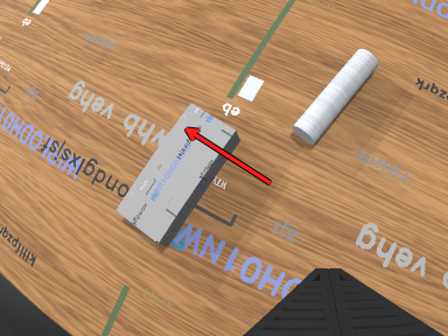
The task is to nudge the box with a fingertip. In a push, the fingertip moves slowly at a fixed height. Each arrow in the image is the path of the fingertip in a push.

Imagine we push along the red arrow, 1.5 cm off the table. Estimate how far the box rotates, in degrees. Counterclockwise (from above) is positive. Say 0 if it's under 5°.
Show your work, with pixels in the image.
The push goes from [269, 182] to [187, 129].
In the image, it goes mostly left.
The center of mass is at [178, 174].
The push's line passes above the center of mass.
Pushing left, above the center of mass, turns it counterclockwise.
Answer: 40
